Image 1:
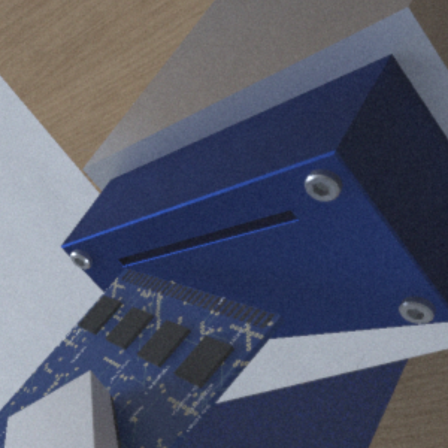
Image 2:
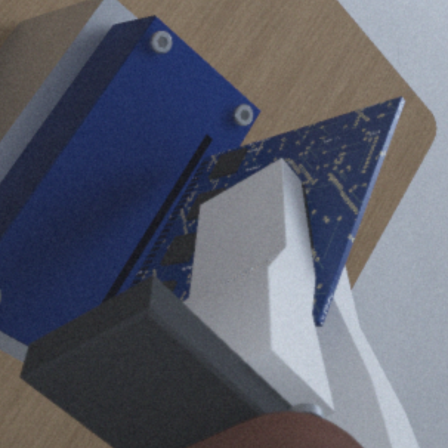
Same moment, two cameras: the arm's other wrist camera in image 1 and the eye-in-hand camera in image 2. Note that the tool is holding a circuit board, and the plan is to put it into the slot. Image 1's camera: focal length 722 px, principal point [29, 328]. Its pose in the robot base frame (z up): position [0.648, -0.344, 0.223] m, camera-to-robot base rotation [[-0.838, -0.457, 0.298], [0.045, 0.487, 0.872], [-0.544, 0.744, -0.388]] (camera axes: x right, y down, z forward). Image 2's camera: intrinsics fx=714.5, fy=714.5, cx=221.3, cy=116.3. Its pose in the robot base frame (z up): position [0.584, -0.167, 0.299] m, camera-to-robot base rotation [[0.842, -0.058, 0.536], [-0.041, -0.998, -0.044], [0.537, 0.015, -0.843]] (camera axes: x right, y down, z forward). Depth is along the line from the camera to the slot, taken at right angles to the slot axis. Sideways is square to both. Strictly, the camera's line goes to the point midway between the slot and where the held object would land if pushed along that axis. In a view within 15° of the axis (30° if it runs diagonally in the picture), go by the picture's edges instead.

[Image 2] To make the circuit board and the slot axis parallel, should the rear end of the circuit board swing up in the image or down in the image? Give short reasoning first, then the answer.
Leading end at [159, 238]
50 mm back along its center line: [301, 210]
If it were straight, that would be at [274, 278]
The difference has a component of 73.3 px up in the image
At about 4.89 px/mm, that's 73.3 / 4.89 = 15.0 mm
Its rear end leans asin(15.0 / 50) = 17° that way, so its leading end points down in the image
Final answer: down

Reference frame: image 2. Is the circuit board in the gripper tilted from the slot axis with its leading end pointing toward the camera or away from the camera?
toward

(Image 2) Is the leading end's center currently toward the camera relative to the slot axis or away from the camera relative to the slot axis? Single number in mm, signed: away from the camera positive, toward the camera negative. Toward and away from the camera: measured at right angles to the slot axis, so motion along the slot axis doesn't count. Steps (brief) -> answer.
Image 2: leading end at [159, 238], slot at [157, 221]
Image 1: leading end at [193, 289], slot at [194, 242]
Let g be the gap along the axis, d the offset away from image 2's camera, and s the offset downward in image 2
s ≈ 4.3 mm
In image 2 it looks 1.9 mm out along the axis: 0.48 g + 0.88 d - 0.02 s = 1.9
In image 1 it looks 8.7 mm out along the axis: 0.81 g - 0.13 d - 0.57 s = 8.7
Solving: g = 13.0 mm, d = -4.8 mm
Final answer: -4.8

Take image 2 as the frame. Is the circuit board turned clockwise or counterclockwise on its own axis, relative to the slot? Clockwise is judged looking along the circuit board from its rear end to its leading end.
clockwise
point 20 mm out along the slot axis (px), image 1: [153, 305]
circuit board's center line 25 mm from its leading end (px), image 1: [121, 373]
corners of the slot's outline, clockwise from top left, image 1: [116, 259], [290, 210], [297, 220], [123, 266]
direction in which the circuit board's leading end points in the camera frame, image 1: [0.66, -0.74, 0.10]
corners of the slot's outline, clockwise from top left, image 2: [206, 134], [212, 139], [104, 315], [96, 310]
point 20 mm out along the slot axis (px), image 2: [193, 231]
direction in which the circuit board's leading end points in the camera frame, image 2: [-0.66, 0.24, 0.71]
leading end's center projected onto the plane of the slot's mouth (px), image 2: [138, 231]
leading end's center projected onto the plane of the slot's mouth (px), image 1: [219, 248]

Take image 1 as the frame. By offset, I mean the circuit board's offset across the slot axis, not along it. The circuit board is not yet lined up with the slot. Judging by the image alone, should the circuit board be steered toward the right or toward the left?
Toward the left
